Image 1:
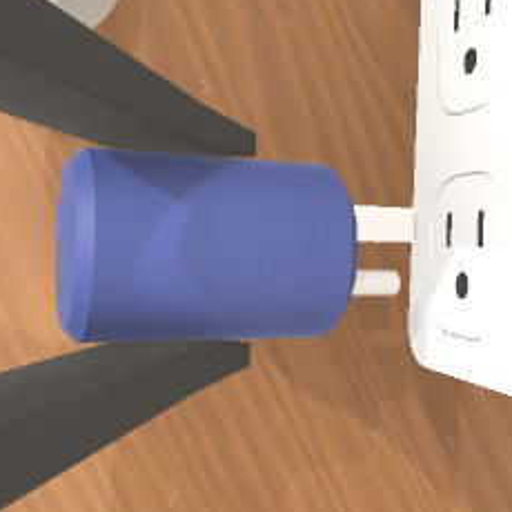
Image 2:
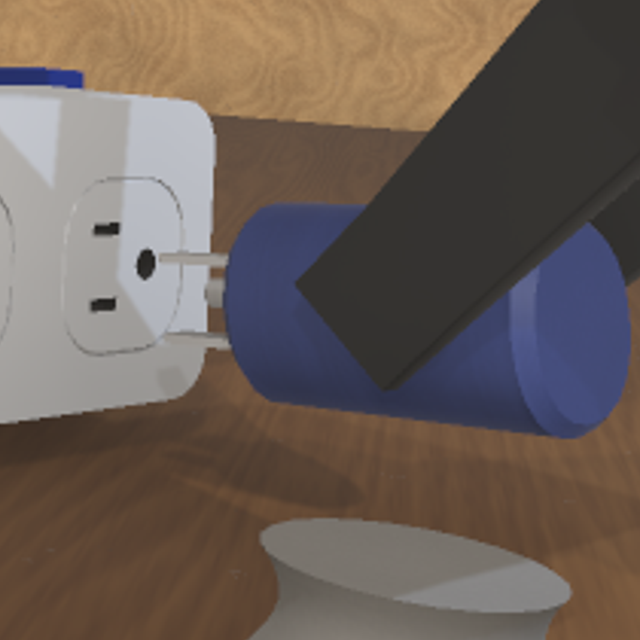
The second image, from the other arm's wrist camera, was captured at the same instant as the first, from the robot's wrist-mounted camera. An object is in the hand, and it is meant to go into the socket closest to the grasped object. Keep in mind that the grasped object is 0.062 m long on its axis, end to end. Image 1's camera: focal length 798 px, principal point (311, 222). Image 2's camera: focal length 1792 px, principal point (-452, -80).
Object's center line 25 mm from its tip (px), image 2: (332, 305)
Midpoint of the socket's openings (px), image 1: (463, 255)
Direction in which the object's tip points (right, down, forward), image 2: [-0.59, 0.10, 0.80]
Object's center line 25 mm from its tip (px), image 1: (276, 249)
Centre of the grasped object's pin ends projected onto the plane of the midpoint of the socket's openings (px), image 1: (456, 255)
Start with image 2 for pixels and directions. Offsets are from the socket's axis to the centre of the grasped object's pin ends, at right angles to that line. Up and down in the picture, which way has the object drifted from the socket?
Down
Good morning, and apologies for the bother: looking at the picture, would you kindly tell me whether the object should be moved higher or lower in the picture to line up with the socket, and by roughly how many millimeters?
Higher, by 3 mm
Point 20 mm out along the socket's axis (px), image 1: (367, 250)
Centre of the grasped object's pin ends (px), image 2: (189, 294)
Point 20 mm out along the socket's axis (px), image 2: (227, 286)
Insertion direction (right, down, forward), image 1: [0.95, 0.06, 0.30]
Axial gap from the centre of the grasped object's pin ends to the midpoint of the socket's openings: 13 mm
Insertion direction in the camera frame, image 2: [-0.57, -0.01, 0.82]
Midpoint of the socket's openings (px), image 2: (124, 265)
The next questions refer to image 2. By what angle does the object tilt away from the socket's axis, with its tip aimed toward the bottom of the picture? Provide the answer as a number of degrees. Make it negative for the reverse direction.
6
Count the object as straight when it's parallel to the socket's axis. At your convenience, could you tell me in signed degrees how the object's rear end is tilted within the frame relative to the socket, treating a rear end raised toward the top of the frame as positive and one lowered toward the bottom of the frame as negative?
+6°
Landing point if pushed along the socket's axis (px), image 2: (123, 281)
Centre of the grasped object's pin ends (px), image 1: (396, 252)
